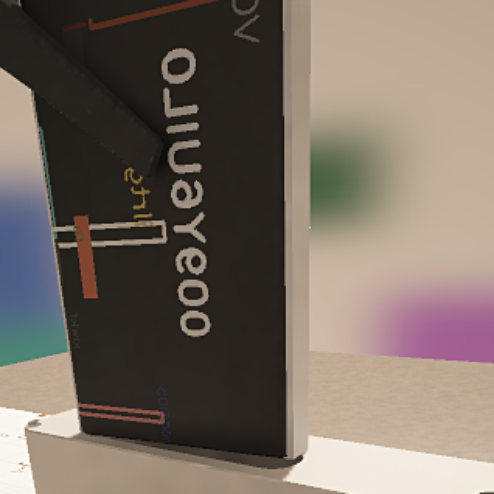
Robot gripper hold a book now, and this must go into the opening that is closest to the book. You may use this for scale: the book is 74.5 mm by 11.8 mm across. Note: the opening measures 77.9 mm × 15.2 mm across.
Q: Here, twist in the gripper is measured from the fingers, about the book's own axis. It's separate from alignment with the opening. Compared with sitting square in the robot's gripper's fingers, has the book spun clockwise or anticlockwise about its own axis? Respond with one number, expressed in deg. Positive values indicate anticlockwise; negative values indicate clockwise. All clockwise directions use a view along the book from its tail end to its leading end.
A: +9

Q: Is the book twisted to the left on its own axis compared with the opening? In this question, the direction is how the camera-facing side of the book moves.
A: No

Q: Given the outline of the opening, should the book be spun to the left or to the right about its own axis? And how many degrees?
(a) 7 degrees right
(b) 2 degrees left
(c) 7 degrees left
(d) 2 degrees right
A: c
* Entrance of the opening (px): (183, 442)
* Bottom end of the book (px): (184, 440)
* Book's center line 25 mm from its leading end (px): (178, 353)
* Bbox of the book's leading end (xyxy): [83, 425, 301, 457]
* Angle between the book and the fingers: 55 degrees

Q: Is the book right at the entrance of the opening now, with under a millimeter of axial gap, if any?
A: Yes
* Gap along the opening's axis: 0.2 mm
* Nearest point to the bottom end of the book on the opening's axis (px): (183, 442)
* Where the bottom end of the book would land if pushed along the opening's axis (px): (184, 440)
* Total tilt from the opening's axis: 0 degrees
